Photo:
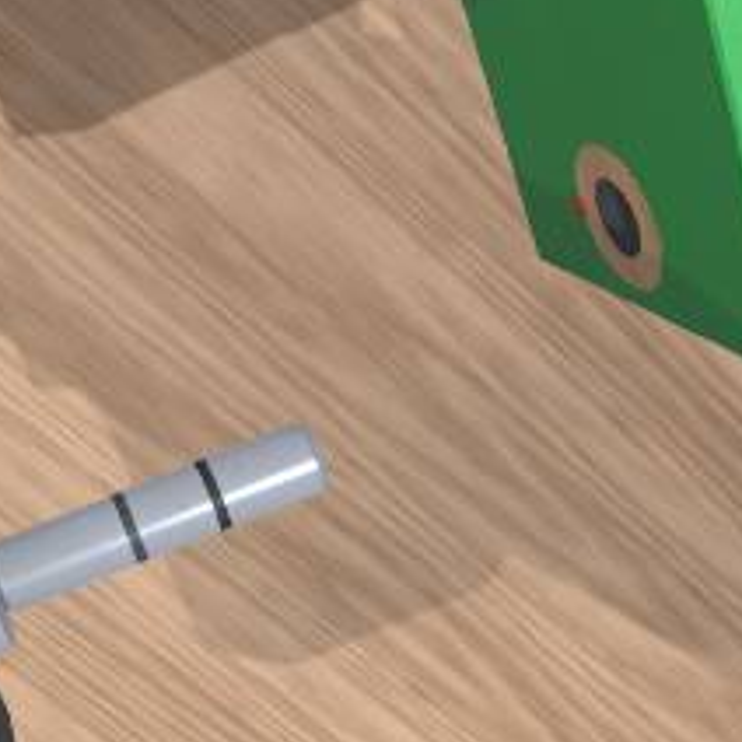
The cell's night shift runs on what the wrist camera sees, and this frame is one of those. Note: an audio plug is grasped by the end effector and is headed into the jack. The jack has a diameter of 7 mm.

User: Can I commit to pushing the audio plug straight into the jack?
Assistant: No. Tilt the audio plug's rear end 2° down in the image, pivoting on its tip. Shift the audio plug 7.6 mm up in the image and 3.0 mm toward the camera. Then push it straight in.
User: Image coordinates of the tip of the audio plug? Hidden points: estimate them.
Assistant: (318, 452)
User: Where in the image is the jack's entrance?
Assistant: (617, 218)
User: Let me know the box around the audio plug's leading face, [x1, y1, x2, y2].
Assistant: [308, 428, 328, 476]
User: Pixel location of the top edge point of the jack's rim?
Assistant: (599, 179)
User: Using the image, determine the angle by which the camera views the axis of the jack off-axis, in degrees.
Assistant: 70°
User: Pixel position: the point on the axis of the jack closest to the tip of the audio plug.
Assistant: (285, 367)
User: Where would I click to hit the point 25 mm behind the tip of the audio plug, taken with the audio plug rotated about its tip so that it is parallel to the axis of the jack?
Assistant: (48, 572)
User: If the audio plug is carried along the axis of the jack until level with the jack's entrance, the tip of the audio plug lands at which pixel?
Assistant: (644, 308)
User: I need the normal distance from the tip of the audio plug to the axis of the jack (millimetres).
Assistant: 8.2 mm
